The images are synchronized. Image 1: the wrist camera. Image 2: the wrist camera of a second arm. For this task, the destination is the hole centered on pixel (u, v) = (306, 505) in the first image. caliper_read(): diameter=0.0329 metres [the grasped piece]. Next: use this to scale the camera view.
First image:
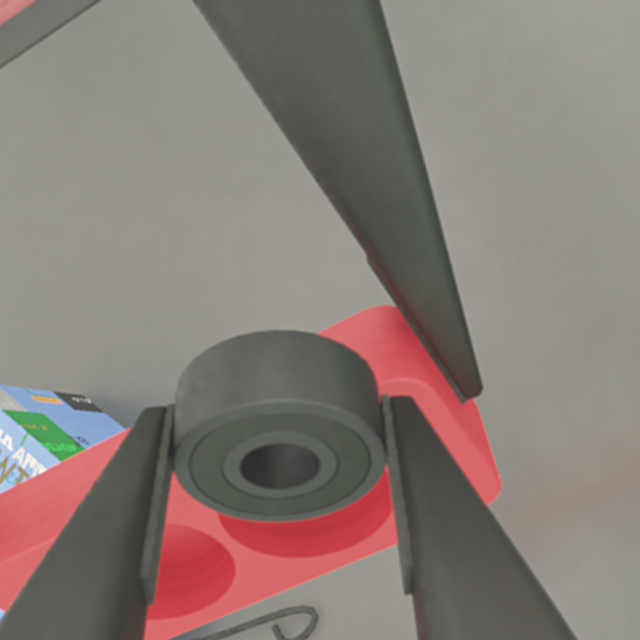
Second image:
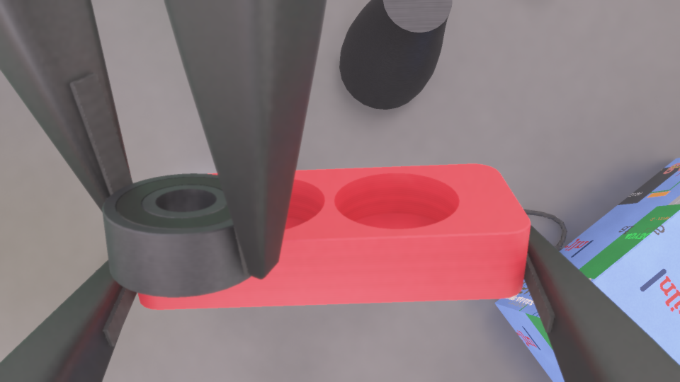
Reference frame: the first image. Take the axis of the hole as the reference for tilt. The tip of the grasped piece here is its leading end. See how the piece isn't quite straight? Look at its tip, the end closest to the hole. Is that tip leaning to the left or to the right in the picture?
Right
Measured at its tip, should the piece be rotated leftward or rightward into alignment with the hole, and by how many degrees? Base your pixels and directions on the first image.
Leftward, 3°
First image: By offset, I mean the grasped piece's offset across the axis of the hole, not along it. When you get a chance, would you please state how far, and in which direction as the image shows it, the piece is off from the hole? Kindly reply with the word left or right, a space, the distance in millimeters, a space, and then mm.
left 3.0 mm
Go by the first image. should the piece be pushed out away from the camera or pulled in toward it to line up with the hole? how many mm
pushed out away from the camera, 32.4 mm
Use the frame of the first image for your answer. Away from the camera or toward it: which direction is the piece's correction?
Away from the camera.
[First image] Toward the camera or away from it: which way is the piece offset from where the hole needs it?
Toward
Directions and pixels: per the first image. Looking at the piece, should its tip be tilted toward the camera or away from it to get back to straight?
away
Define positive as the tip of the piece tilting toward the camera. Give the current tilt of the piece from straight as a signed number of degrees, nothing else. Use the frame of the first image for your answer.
6
